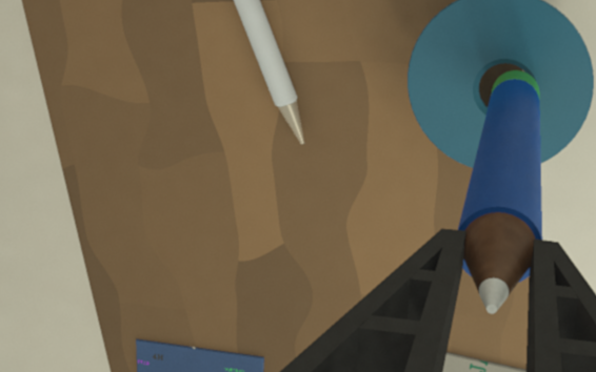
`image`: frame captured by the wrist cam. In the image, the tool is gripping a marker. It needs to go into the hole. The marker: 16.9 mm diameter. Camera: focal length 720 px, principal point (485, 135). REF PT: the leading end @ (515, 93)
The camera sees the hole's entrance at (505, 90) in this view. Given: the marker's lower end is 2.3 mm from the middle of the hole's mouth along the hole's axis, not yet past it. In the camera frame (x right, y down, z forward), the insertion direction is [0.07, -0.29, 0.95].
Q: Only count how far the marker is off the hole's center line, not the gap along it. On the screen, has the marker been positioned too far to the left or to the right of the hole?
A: It has been positioned too far to the right.
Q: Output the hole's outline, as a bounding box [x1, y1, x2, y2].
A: [478, 64, 532, 116]
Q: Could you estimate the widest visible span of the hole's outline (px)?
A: 54 px
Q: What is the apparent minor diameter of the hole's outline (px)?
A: 52 px
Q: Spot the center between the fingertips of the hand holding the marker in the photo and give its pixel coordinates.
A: (497, 254)
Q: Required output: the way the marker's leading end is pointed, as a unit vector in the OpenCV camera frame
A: [0.07, -0.29, 0.95]
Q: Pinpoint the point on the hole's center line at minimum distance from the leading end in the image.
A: (504, 92)
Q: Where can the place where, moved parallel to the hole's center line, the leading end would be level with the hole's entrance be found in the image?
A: (515, 91)
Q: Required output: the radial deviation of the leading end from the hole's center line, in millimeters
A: 3.9 mm
